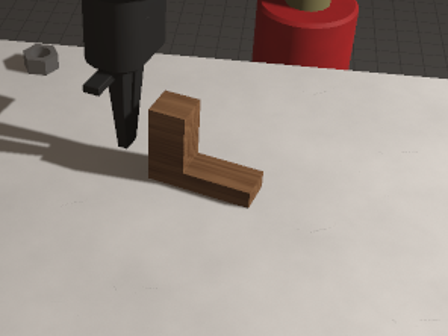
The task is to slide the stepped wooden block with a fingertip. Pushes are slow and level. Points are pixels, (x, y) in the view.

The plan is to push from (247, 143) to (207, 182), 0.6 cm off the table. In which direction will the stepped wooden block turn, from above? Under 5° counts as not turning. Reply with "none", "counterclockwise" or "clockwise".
clockwise
